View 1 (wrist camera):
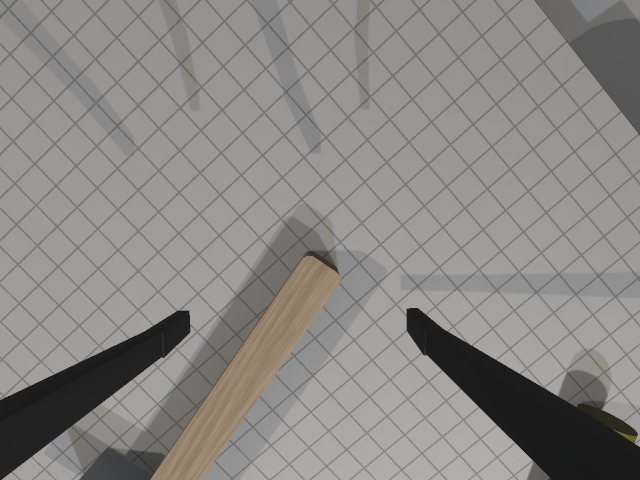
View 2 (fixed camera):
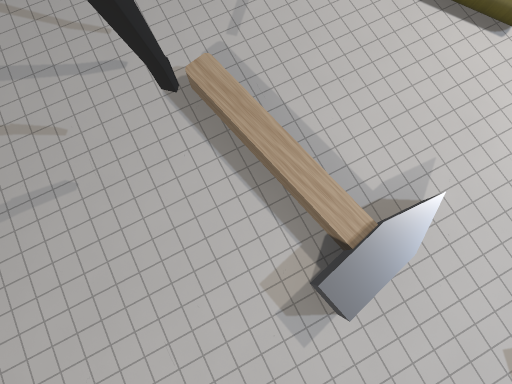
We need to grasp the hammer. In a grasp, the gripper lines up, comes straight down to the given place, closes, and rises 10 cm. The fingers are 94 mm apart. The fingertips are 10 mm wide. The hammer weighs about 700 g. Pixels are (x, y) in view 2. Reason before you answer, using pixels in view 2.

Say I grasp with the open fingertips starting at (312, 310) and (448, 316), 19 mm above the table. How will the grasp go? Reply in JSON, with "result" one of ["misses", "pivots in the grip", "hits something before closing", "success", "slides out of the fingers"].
Way in: clear.
The fingers overlap it by 11 mm from their tips.
They meet a corner or a slope.
That's too steep for friction to hold.
Answer: {"result": "slides out of the fingers"}
